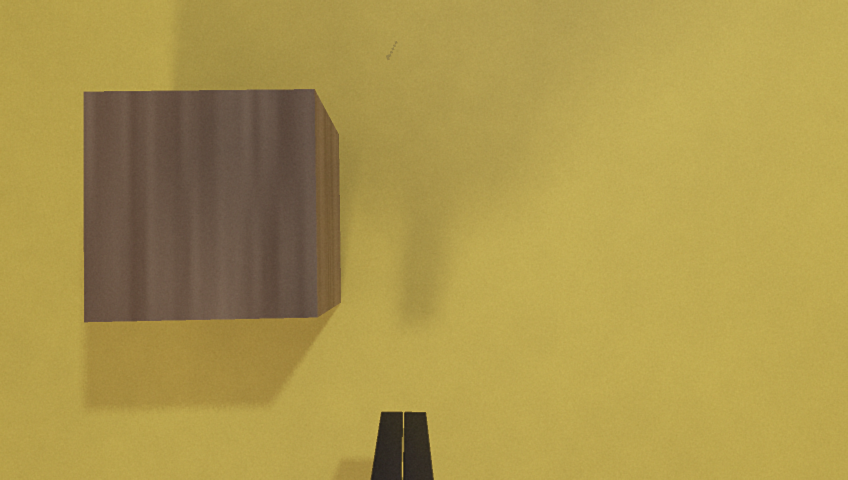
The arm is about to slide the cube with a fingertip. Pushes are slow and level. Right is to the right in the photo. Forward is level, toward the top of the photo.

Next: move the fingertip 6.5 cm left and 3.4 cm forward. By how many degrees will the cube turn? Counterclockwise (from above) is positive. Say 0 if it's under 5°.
-19
